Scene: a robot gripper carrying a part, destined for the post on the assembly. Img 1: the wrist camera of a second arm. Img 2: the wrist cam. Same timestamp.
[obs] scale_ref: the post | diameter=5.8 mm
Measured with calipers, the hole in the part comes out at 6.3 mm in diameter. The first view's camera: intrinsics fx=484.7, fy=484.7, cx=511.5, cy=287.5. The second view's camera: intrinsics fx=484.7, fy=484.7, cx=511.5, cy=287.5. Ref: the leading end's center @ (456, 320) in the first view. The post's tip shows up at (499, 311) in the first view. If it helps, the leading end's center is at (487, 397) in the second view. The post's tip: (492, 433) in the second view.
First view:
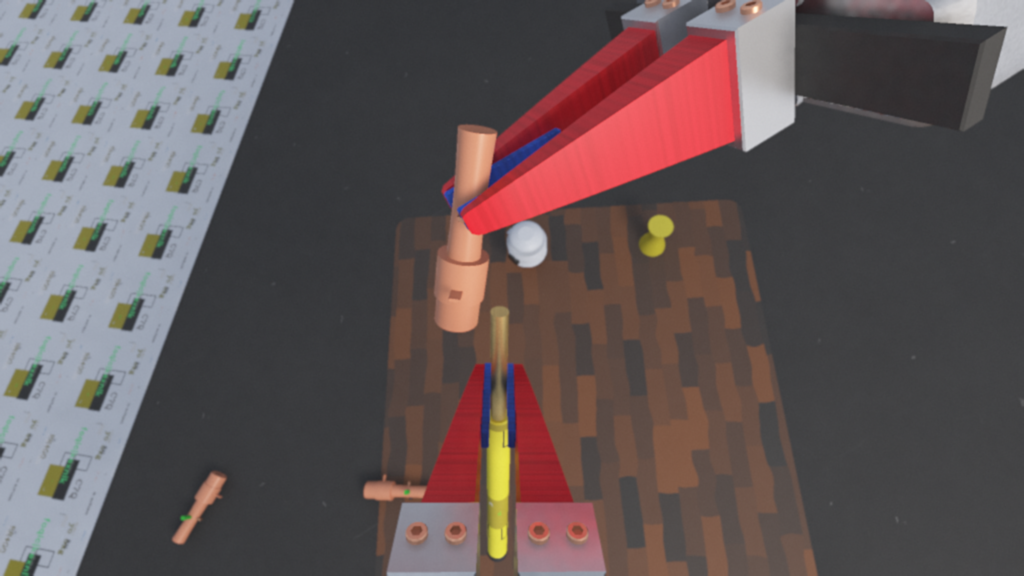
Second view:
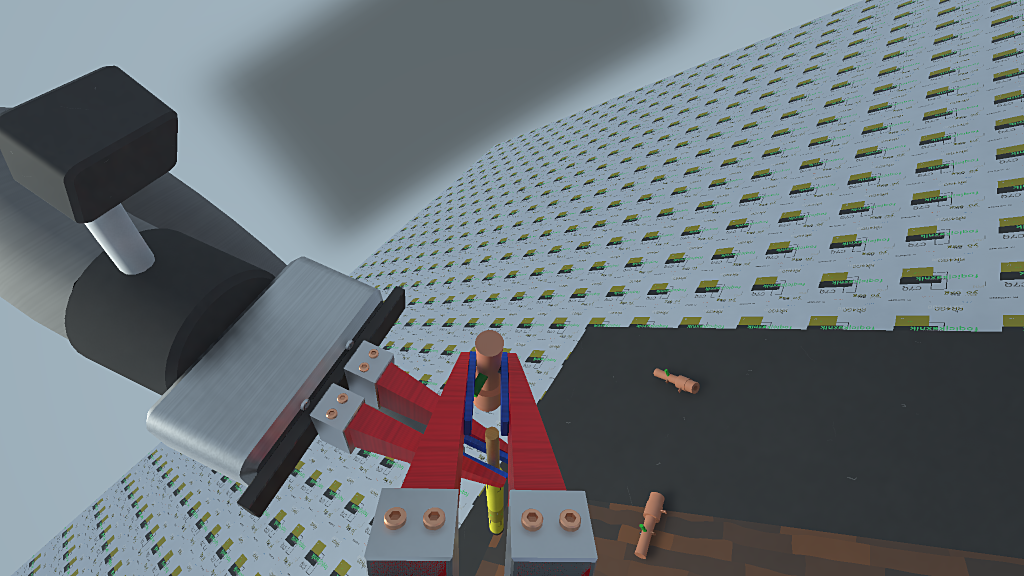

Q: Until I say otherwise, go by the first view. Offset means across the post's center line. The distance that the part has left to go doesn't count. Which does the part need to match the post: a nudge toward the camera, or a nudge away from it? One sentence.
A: It needs a nudge away from the camera.
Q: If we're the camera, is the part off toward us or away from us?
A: toward us
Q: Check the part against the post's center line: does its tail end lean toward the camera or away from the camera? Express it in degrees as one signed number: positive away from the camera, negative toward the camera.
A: 5
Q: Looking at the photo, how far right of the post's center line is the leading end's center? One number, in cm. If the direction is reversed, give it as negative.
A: -1.35
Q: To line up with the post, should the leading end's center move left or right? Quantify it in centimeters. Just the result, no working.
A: Right, 1.35 cm
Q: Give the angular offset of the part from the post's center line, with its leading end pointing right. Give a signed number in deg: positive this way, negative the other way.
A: -8
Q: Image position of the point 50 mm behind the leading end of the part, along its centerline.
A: (474, 154)
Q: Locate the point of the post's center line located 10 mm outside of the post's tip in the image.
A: (500, 285)
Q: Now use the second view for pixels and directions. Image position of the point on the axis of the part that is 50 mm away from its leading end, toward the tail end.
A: (489, 350)
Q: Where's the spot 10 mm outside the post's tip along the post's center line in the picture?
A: (491, 422)
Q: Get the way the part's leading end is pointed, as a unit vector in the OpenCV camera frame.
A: [-0.05, 0.51, 0.86]
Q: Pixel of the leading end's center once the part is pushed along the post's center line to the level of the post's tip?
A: (487, 399)
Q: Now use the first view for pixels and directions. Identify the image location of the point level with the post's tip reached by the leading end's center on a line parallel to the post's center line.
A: (456, 326)
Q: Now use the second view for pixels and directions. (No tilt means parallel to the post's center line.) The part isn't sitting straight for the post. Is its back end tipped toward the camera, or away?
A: Toward
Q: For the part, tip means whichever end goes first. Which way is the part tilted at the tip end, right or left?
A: Left
